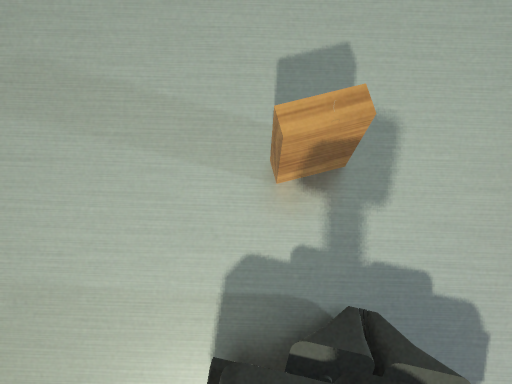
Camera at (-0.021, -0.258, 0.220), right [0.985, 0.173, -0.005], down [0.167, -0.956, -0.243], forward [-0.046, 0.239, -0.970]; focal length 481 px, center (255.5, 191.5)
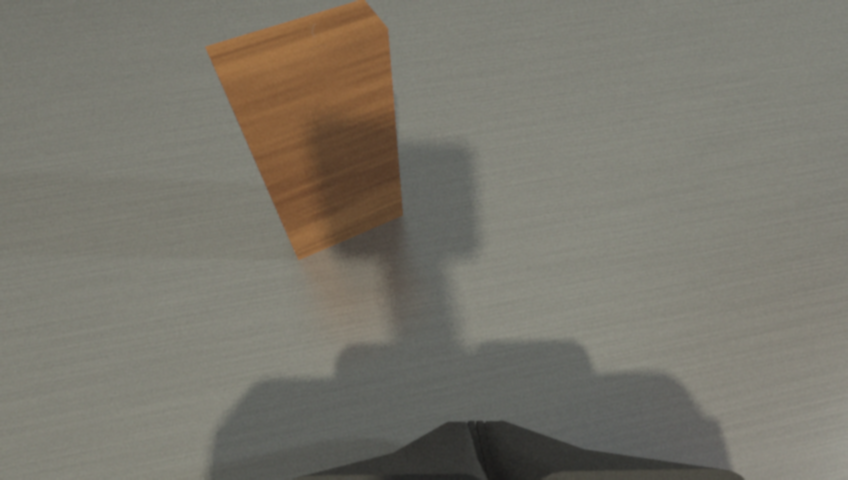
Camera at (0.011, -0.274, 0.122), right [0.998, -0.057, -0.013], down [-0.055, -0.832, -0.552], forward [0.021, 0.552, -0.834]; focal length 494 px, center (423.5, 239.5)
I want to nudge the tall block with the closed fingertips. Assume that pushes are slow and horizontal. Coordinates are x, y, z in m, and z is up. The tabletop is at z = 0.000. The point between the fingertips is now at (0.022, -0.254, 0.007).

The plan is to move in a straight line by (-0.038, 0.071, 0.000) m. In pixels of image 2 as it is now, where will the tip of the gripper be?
(318, 203)

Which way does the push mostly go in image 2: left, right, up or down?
up

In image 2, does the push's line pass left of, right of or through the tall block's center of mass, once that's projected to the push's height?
Left of it

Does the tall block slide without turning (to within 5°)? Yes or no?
No
